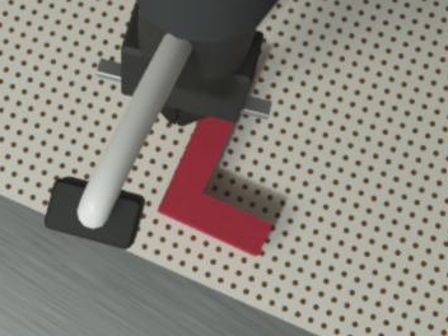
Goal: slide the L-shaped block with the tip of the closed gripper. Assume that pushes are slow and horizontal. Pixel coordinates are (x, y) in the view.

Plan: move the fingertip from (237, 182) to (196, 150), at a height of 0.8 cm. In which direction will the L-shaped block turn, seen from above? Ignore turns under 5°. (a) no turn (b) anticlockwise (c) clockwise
a
